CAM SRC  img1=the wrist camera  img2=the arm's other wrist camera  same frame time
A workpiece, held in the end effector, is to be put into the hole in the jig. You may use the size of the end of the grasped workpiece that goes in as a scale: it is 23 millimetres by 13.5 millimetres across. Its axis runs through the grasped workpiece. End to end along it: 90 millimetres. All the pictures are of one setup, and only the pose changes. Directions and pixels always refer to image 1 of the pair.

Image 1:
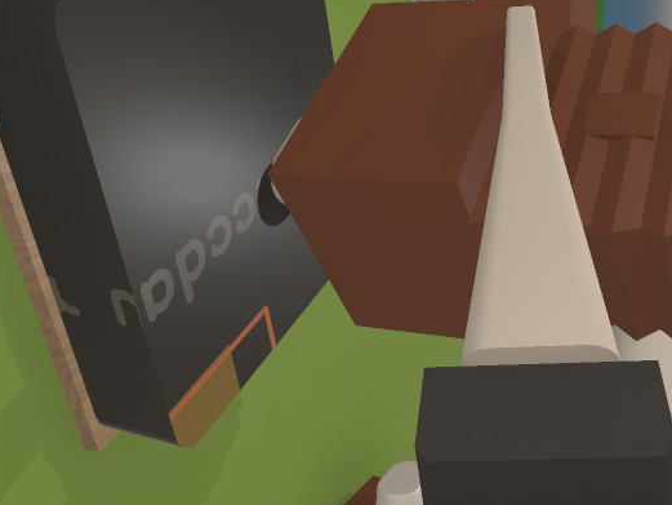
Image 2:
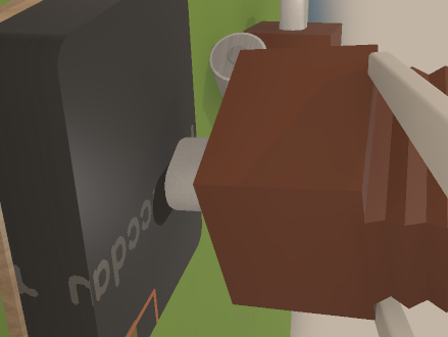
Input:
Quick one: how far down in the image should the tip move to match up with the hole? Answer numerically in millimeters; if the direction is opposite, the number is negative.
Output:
5.2
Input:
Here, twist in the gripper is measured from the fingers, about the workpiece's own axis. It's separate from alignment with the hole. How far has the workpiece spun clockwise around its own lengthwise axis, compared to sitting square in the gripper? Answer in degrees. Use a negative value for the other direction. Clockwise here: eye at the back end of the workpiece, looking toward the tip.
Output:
-17
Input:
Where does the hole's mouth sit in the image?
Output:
[288, 181]
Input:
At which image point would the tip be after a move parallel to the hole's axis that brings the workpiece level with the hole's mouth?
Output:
[283, 157]

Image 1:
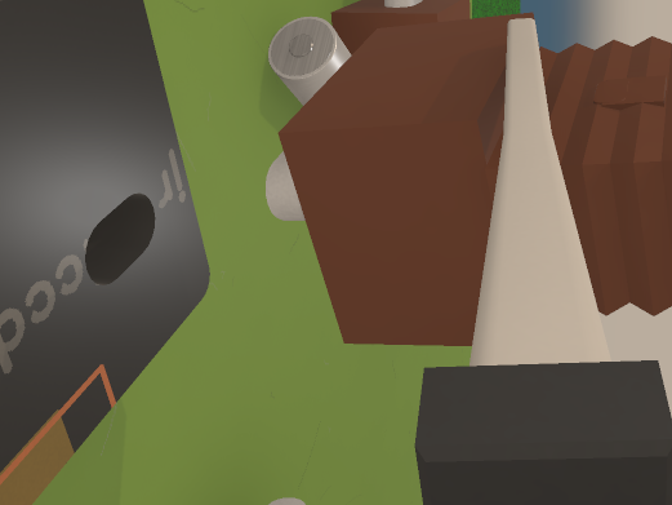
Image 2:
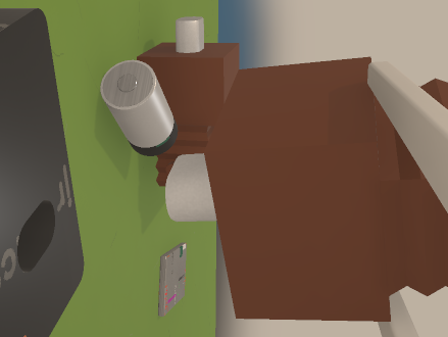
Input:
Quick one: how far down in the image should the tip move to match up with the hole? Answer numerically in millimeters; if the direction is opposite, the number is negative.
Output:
16.3
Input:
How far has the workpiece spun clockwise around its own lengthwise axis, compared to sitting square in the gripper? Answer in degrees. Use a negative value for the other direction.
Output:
0
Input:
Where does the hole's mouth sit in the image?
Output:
[122, 237]
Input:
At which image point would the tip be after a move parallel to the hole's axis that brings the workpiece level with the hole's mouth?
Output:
[132, 166]

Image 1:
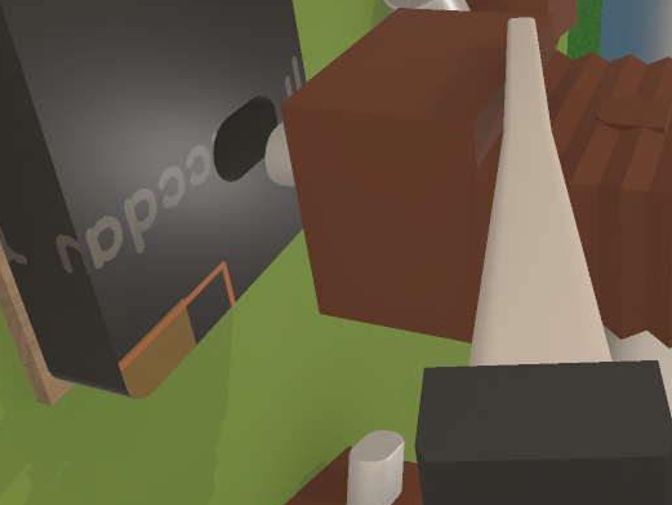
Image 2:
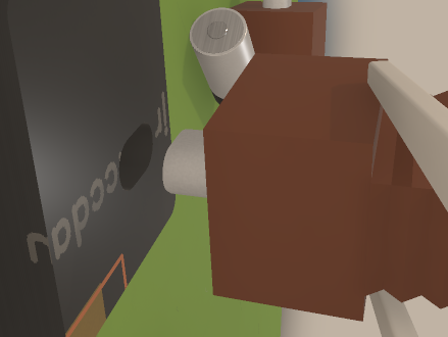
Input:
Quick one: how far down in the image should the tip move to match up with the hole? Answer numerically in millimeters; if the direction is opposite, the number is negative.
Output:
0.0
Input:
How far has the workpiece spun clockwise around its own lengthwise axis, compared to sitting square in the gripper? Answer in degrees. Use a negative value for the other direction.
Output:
0
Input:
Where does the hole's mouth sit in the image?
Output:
[247, 137]
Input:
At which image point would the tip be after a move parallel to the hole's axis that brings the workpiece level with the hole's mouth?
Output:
[247, 137]

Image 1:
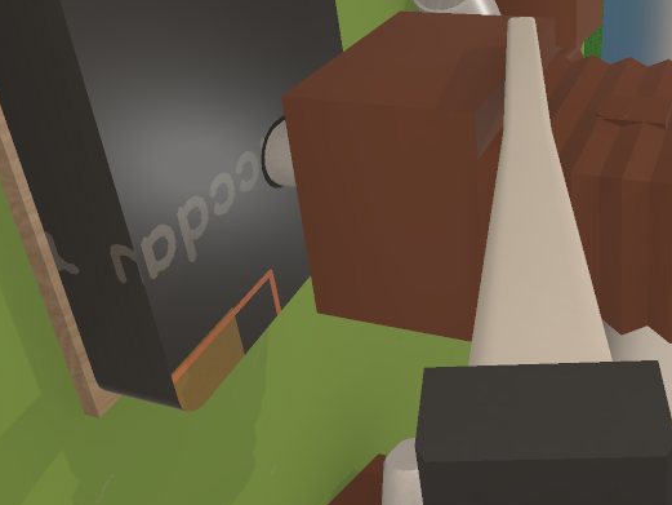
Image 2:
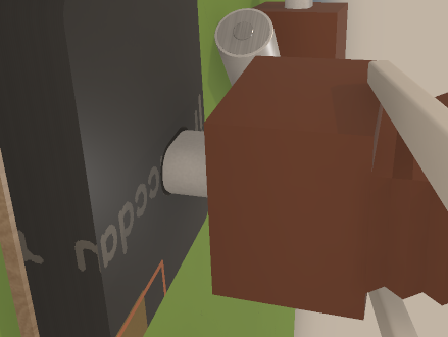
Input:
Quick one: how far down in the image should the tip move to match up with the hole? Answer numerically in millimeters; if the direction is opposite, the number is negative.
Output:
-0.2
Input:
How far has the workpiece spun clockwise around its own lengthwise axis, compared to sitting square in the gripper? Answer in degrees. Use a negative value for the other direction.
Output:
2
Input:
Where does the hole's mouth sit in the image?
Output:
[292, 142]
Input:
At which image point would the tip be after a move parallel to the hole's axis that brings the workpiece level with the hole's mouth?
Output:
[292, 143]
